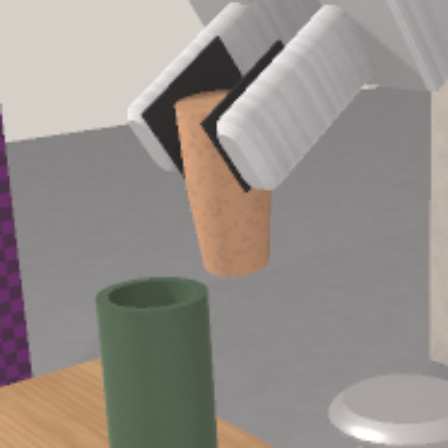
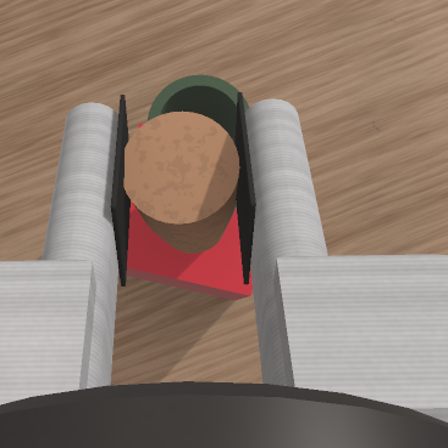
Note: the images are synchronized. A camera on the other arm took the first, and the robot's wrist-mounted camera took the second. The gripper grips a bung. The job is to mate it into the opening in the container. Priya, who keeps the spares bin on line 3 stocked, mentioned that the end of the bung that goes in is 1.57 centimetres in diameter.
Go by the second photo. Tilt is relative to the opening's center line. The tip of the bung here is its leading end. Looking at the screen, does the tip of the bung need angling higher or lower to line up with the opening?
Higher
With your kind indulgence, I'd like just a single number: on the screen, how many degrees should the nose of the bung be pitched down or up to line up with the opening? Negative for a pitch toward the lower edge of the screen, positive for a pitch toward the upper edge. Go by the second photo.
+5.9°
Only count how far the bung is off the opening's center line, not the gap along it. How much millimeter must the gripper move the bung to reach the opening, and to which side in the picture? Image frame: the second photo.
2 mm to the right
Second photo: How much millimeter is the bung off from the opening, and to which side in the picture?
2 mm to the left
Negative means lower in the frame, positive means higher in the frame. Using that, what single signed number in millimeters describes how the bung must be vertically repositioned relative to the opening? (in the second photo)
+19 mm
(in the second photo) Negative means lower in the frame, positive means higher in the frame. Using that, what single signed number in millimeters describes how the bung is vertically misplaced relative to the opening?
-19 mm
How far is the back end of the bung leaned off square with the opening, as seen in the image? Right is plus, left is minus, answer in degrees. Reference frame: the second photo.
-3.9°
